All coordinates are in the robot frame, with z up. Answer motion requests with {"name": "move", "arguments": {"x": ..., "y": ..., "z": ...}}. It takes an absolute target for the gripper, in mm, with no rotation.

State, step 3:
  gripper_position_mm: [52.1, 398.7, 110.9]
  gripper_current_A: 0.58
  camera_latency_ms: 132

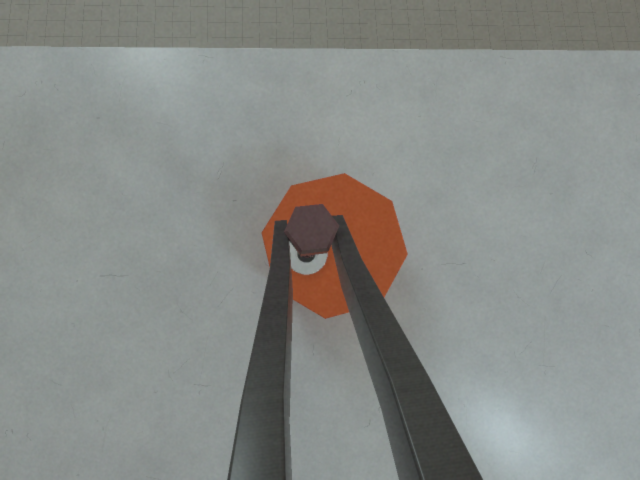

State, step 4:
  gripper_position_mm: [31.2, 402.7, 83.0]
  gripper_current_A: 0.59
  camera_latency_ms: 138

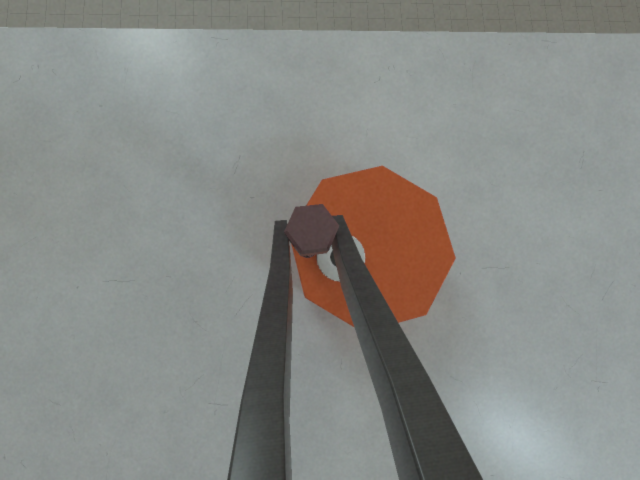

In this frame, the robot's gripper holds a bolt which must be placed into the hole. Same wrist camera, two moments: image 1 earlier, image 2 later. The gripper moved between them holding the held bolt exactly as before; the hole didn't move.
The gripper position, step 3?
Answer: [52.1, 398.7, 110.9]
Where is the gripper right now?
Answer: [31.2, 402.7, 83.0]
